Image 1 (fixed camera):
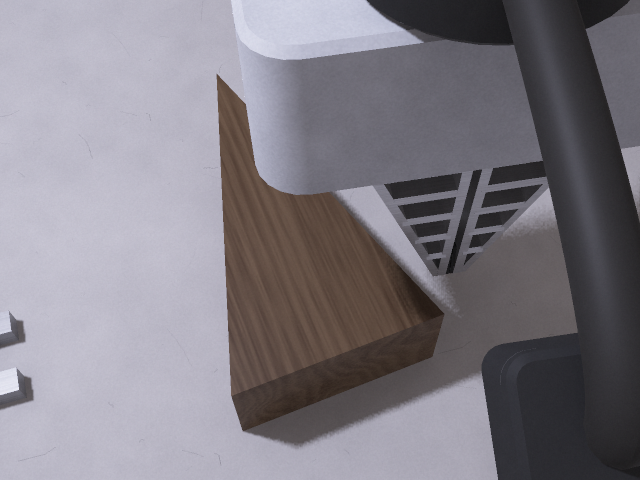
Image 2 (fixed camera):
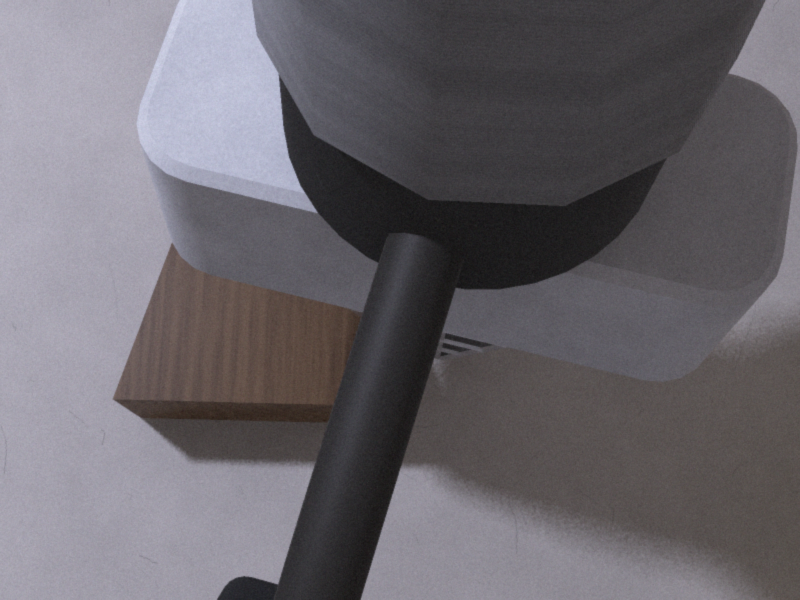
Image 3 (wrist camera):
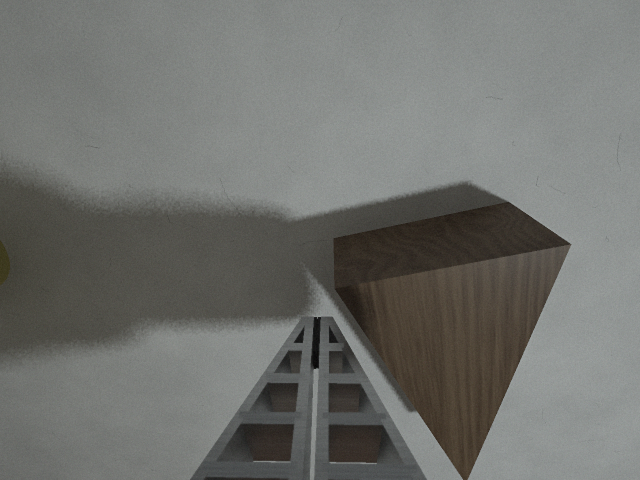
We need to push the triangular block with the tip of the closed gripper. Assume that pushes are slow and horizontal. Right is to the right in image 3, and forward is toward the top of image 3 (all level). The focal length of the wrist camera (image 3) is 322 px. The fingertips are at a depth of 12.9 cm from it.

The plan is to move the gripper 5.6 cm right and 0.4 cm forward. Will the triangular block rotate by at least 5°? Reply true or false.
true

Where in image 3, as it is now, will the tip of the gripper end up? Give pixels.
(461, 320)

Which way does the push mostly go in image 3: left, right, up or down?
right

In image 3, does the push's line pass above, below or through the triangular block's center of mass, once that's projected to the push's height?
Above it
